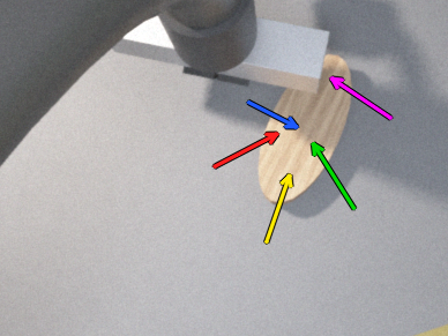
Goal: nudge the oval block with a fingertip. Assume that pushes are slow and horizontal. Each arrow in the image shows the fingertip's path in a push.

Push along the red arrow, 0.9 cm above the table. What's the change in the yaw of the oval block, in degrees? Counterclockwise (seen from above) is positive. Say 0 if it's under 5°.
0
